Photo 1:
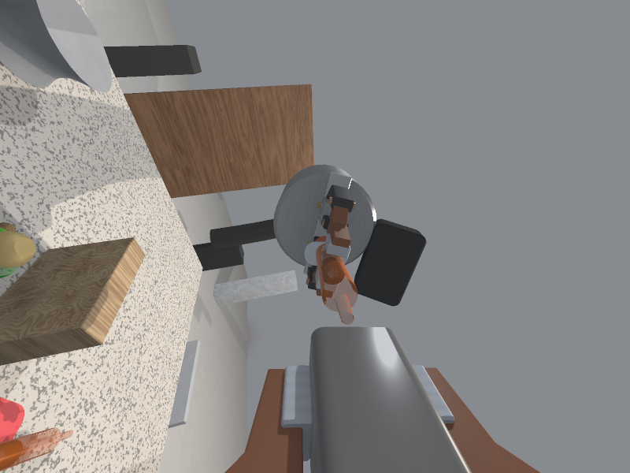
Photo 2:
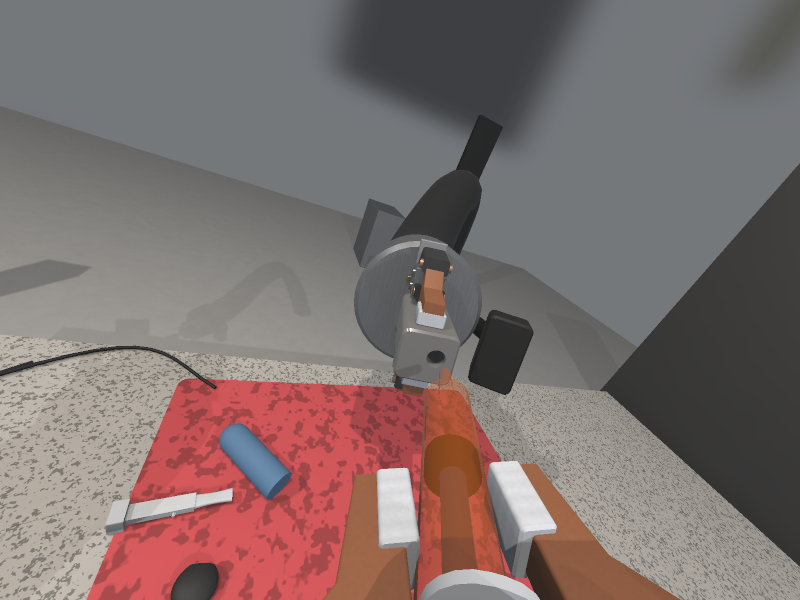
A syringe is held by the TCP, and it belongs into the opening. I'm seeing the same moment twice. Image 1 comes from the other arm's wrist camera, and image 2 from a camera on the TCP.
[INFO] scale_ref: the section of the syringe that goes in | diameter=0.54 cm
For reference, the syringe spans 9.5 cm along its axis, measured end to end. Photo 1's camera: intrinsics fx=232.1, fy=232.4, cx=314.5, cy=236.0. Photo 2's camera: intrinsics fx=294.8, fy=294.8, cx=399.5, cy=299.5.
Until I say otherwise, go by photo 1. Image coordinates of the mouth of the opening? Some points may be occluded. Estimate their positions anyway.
(352, 349)
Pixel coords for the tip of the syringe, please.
(347, 318)
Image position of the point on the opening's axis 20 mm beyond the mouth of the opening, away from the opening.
(341, 308)
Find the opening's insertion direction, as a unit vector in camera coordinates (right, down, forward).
[0.06, 0.30, -0.95]
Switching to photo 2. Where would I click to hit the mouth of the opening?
(435, 359)
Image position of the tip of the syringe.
(444, 373)
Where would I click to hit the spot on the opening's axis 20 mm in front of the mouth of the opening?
(441, 385)
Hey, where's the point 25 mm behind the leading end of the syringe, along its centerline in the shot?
(447, 411)
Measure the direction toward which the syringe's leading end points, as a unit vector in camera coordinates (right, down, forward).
[0.11, -0.24, 0.96]
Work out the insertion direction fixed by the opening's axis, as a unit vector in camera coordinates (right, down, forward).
[0.02, -0.29, 0.96]
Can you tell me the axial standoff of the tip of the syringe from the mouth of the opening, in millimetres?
11.0 mm
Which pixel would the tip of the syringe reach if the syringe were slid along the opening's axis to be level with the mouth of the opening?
(441, 359)
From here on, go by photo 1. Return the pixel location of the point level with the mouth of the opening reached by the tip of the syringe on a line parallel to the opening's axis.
(355, 343)
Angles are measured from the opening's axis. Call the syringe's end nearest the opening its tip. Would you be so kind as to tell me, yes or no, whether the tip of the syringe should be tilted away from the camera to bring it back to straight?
Yes
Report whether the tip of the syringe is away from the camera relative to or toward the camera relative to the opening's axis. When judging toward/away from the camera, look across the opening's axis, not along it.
toward
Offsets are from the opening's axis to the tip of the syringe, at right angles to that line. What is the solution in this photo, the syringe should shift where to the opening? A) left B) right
A
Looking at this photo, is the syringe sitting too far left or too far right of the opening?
It's sitting too far right.
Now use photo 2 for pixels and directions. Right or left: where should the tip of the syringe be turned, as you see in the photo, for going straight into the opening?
left
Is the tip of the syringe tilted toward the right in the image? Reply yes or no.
yes
